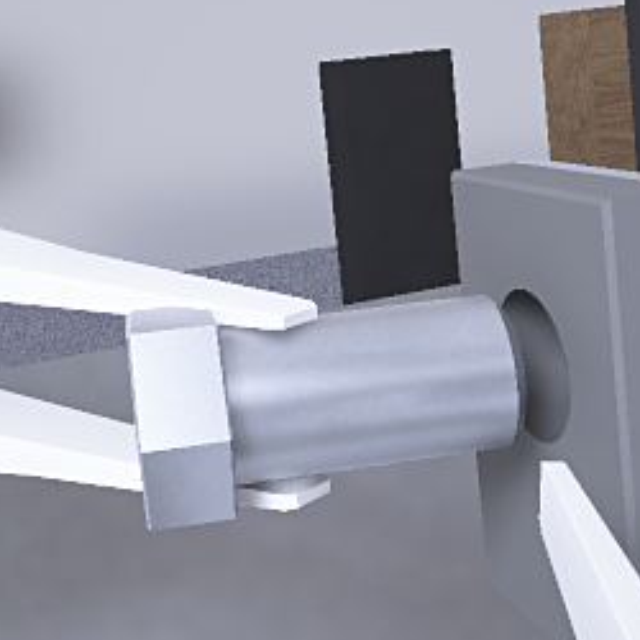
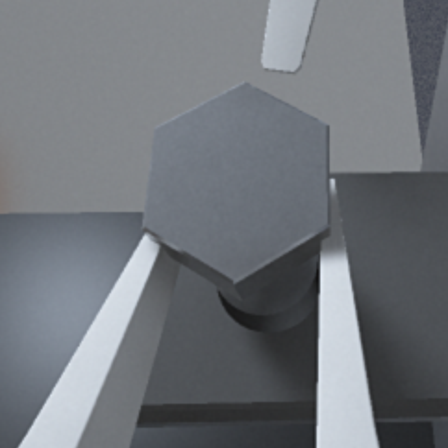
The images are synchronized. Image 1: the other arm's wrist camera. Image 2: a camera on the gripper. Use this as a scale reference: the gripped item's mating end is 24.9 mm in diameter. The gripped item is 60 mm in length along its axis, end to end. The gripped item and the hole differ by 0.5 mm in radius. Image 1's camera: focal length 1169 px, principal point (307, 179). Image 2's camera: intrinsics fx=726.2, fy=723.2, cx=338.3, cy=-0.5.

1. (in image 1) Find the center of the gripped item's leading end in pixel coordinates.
(504, 368)

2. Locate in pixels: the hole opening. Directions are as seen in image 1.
(531, 365)

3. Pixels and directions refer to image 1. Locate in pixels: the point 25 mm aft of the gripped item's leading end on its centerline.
(356, 388)

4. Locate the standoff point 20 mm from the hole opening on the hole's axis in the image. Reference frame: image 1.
(420, 386)

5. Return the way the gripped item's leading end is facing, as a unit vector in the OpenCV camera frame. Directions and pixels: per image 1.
[0.98, -0.11, 0.14]

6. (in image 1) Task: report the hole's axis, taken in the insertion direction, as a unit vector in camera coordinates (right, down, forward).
[0.95, -0.13, 0.27]

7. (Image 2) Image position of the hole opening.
(270, 276)

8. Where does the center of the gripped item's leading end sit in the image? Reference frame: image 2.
(265, 260)

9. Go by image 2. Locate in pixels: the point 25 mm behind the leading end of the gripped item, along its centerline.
(256, 231)

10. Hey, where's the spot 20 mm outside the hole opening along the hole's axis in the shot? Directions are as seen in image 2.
(266, 243)

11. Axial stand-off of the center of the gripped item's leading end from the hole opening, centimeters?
0.57 cm

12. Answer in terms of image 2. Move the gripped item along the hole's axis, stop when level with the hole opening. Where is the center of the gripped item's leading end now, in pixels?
(267, 269)

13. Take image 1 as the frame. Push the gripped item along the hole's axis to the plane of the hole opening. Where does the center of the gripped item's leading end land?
(535, 362)

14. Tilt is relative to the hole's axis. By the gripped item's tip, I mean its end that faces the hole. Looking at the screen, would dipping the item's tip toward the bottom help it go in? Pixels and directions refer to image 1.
No

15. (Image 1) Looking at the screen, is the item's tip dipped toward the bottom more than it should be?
Yes

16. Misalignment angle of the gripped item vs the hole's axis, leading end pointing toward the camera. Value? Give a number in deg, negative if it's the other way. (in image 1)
7

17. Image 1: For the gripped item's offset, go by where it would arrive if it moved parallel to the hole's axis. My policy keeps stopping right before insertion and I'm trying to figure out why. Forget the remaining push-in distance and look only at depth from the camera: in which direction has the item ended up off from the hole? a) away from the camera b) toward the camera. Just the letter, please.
b
